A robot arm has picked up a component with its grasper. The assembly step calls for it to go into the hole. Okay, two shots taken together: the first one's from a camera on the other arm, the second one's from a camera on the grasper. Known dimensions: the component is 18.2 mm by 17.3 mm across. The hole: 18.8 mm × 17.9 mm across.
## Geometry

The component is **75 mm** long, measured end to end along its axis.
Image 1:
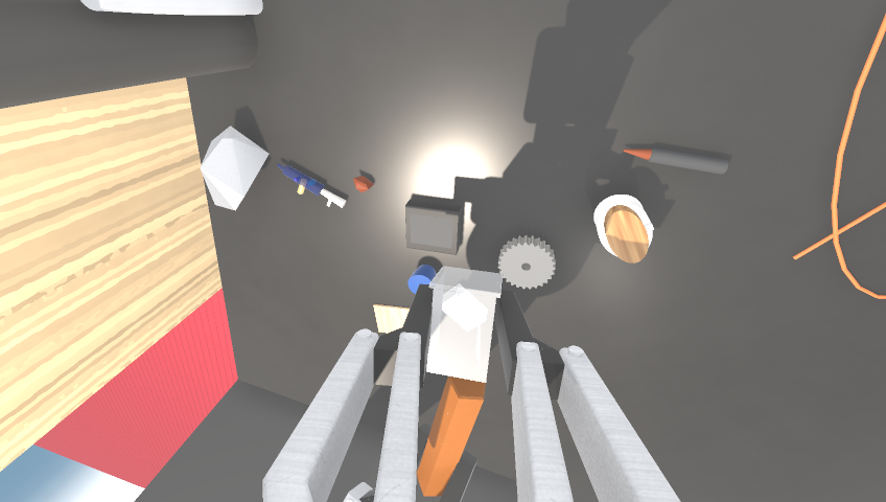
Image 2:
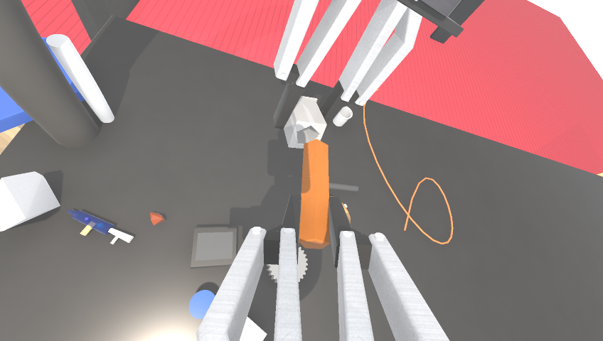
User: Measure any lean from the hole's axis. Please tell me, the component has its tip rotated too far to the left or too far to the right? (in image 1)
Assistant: Too far to the right.

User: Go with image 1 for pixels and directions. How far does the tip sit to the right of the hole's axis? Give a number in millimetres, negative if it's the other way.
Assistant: 5

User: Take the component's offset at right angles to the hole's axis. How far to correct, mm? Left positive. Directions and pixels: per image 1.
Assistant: 5 mm

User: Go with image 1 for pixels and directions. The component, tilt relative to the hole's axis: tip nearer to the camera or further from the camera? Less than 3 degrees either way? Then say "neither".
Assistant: Nearer

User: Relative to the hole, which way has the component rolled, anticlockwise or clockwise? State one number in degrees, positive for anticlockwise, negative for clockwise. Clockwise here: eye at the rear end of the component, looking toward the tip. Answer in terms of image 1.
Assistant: 16

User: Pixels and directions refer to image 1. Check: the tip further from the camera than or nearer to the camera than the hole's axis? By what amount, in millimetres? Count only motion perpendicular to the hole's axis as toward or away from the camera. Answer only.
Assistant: 1 mm further

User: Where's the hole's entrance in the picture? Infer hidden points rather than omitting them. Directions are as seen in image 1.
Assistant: [460, 362]

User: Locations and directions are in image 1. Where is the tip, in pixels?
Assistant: [468, 383]

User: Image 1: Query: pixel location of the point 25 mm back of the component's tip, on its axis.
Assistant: [455, 420]

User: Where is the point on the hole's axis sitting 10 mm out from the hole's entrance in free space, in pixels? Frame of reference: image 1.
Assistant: [457, 382]

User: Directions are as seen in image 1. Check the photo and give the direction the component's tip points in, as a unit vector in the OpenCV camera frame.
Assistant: [0.23, -0.87, -0.44]

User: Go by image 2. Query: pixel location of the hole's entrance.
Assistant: [307, 136]

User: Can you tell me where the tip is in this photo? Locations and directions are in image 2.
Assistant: [315, 146]

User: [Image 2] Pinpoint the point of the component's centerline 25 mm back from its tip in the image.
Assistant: [315, 173]

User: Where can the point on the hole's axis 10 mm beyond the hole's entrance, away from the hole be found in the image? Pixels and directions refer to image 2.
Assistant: [310, 144]

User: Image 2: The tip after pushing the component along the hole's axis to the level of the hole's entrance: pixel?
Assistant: [312, 138]

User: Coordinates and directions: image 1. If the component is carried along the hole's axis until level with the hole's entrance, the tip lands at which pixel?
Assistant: [470, 362]

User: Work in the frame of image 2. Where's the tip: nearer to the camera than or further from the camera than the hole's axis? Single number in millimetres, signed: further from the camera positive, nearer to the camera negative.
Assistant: 3

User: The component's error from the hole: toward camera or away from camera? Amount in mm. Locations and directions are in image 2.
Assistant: Away from camera, 3 mm.
